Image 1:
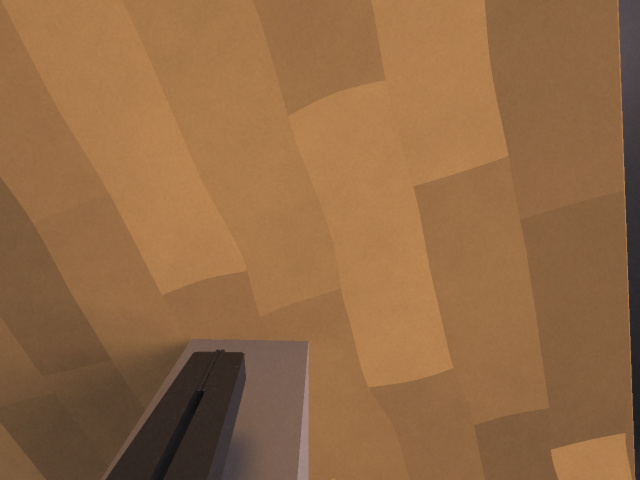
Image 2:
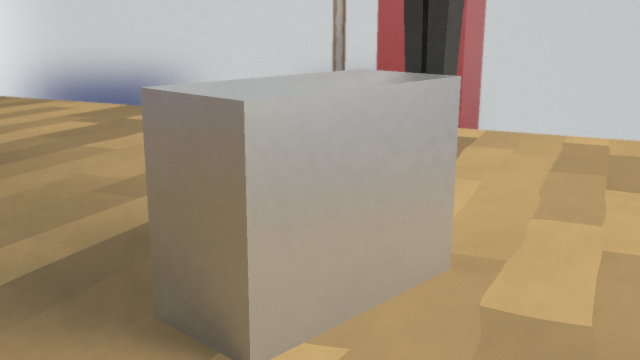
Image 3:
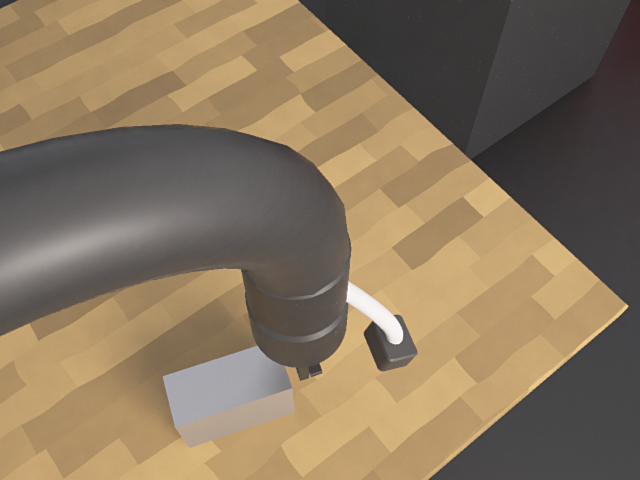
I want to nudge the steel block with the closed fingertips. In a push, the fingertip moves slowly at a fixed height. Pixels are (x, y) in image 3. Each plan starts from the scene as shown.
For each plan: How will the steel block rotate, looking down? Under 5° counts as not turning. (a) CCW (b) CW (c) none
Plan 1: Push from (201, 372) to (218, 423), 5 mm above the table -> a
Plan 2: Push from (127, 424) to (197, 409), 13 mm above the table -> c
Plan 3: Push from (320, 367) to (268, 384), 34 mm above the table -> c
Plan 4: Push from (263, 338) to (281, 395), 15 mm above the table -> b
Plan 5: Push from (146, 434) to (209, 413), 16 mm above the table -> c
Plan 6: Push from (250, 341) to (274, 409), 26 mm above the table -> b
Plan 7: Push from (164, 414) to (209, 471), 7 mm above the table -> a
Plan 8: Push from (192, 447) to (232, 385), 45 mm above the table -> b
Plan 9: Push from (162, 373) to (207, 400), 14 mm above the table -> a
